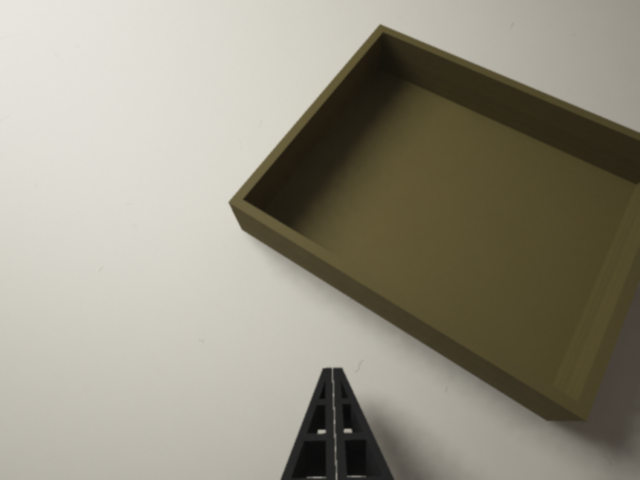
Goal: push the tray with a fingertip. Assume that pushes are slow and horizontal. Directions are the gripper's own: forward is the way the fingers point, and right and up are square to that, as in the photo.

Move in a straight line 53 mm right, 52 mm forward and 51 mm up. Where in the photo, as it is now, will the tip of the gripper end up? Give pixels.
(452, 187)

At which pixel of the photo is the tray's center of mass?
(448, 199)

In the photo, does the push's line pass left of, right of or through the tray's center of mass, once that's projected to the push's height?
Through it

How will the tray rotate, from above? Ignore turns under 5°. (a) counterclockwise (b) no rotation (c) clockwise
b

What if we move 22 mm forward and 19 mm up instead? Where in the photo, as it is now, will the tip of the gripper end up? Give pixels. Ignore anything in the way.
(329, 293)

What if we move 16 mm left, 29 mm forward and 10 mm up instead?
(290, 306)

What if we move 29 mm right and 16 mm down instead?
(415, 408)
